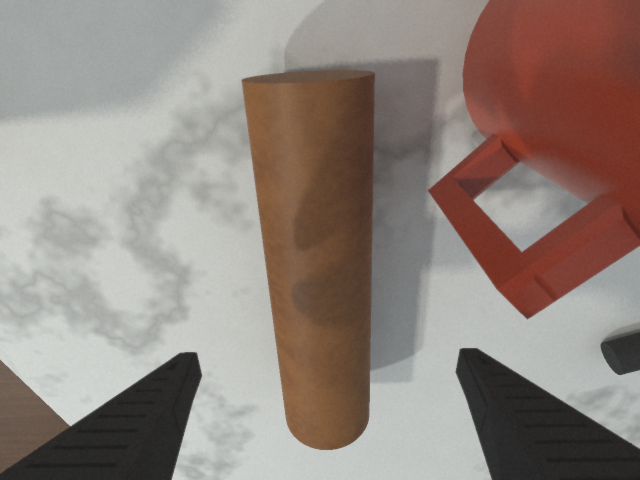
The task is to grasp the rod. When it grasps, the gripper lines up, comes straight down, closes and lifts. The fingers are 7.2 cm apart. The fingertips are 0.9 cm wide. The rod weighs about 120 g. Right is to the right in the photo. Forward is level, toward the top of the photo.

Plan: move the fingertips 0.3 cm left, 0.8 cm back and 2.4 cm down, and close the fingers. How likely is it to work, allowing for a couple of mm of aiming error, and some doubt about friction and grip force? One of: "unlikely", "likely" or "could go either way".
unlikely

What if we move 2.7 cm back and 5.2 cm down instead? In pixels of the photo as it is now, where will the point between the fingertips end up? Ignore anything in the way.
(325, 319)
